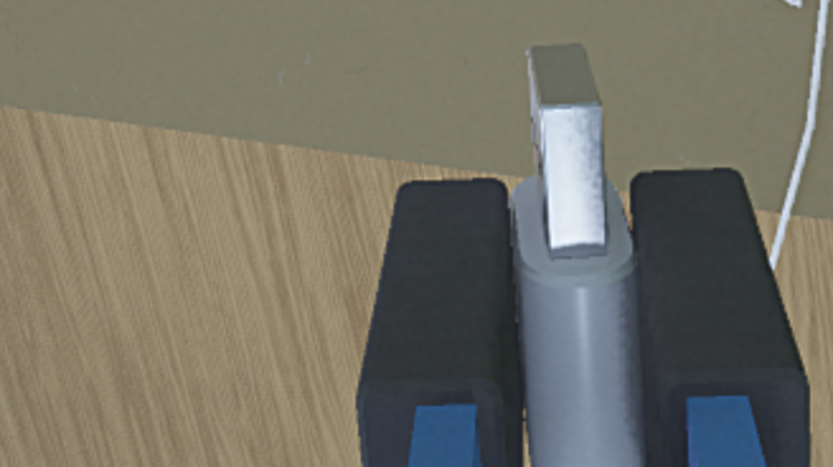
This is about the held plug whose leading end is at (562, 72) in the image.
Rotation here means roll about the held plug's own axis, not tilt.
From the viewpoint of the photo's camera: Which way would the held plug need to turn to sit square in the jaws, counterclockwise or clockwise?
Clockwise
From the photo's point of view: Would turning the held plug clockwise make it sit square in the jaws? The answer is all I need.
Yes
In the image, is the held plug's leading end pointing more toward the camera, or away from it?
Toward
